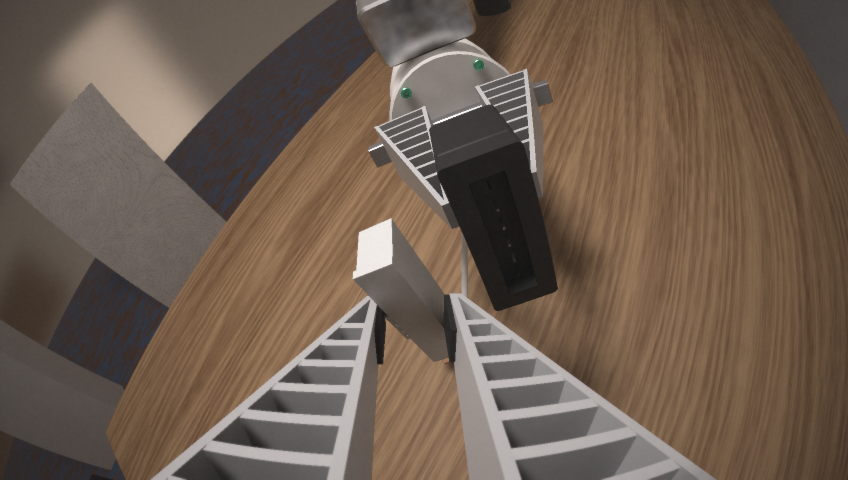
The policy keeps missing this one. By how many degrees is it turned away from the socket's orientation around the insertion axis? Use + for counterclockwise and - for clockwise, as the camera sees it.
3.0°
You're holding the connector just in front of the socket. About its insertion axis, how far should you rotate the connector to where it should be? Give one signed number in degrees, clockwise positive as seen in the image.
+3.0°
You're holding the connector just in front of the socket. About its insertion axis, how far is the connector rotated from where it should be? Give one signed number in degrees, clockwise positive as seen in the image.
-3.0°
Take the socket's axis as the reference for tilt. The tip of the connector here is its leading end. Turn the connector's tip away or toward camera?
away
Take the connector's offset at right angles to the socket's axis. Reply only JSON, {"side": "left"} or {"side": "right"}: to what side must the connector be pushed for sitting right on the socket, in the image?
{"side": "right"}
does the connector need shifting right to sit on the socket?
yes
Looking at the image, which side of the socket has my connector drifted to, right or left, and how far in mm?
Left, 25.8 mm
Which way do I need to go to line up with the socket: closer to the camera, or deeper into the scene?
Closer to the camera.
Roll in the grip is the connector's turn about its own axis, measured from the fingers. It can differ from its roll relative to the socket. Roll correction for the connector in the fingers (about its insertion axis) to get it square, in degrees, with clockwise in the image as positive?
25.5°
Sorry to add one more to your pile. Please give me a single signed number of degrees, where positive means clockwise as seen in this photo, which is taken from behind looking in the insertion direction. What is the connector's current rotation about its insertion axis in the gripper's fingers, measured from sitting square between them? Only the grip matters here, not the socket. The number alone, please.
-25.5
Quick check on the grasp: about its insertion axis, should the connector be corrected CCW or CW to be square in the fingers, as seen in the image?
CW
